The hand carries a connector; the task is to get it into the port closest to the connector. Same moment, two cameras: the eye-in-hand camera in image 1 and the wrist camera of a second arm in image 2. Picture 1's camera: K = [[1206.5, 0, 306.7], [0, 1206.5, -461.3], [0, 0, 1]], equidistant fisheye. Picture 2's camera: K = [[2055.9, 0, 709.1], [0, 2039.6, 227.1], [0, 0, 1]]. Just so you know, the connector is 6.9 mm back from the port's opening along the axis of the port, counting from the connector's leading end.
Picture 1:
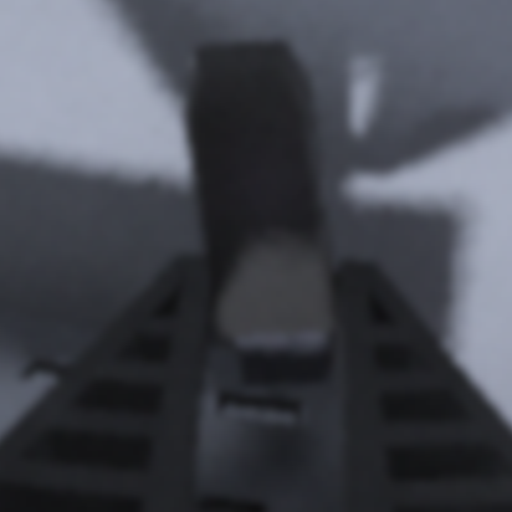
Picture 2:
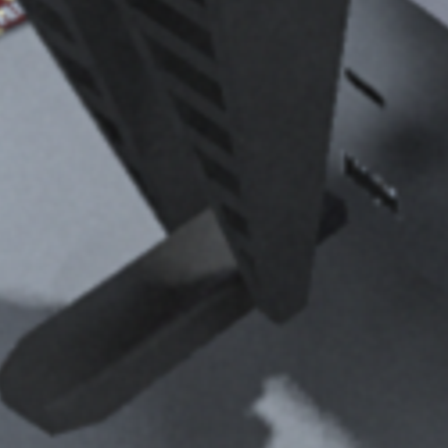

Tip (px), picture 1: x=288, y=374
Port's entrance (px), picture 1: x=259, y=406
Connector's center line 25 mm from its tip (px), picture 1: x=268, y=243
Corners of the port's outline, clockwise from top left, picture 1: x=218, y=389, x=306, y=400, x=302, y=423, x=211, y=411
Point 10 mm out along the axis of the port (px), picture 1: x=260, y=357
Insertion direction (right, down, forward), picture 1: [-0.03, 1.00, 0.07]
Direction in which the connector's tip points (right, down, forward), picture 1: [0.09, 0.99, 0.12]
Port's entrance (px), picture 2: x=371, y=184
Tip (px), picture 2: x=318, y=196
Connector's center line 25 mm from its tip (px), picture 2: x=190, y=287
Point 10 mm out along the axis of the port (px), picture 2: x=318, y=219
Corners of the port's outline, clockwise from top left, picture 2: x=343, y=151, x=399, y=196, x=400, y=218, x=345, y=173
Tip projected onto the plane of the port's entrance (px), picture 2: x=355, y=173
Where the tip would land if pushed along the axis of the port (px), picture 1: x=287, y=408

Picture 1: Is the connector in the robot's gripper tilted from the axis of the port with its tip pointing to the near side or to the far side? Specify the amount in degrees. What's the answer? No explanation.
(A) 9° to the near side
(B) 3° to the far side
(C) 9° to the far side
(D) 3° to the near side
B

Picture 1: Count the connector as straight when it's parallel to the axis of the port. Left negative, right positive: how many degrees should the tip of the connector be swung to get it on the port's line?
-7°

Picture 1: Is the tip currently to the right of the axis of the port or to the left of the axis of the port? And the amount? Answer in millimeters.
4 mm right

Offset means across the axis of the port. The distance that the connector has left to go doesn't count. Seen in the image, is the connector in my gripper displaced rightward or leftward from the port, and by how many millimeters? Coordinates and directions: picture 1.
Rightward, 4 mm

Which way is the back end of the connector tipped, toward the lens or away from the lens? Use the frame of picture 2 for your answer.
Toward the lens

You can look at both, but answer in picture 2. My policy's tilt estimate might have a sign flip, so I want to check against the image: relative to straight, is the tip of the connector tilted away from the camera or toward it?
The tip is tilted away from the camera.

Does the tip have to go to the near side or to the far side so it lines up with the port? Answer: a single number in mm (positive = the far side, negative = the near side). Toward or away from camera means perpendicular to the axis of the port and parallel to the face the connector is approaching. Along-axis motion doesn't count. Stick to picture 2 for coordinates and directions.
-3
